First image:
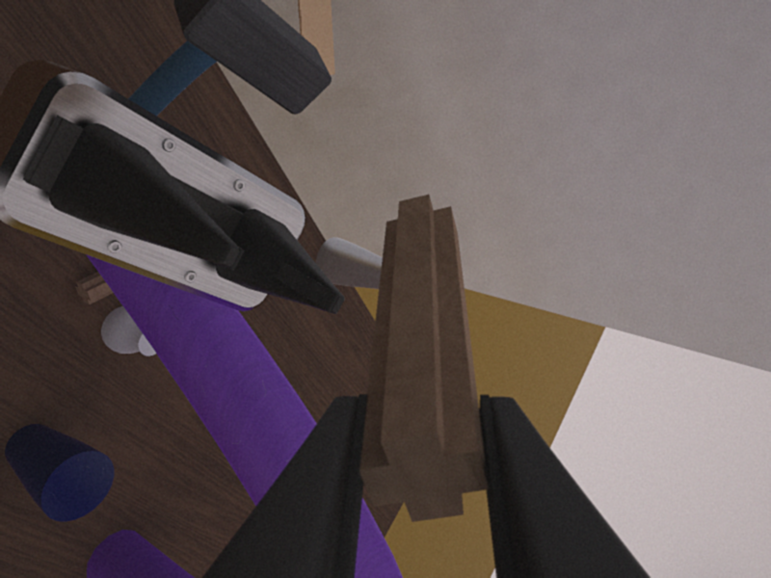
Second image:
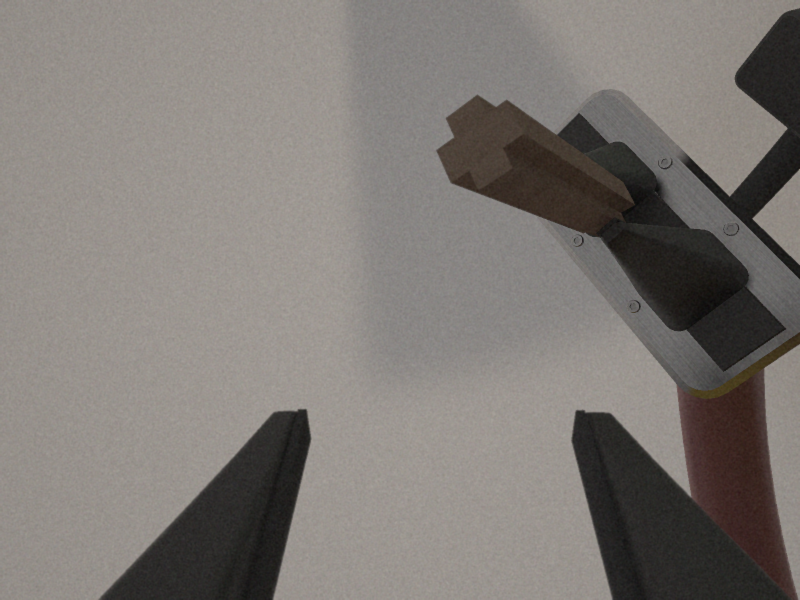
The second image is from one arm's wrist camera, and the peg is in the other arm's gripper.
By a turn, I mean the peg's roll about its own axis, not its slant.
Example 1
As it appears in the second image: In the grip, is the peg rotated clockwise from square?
yes
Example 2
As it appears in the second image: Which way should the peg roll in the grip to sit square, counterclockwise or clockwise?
counterclockwise
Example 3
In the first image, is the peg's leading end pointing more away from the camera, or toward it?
away
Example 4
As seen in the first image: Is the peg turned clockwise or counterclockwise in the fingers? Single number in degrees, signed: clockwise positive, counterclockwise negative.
-14
